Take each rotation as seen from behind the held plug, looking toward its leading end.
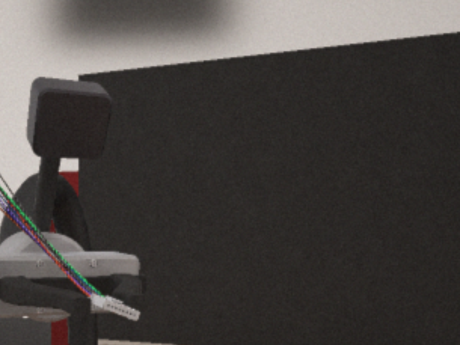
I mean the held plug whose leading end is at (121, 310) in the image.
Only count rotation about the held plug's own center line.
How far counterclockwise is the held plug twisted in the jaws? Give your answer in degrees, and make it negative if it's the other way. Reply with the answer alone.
22
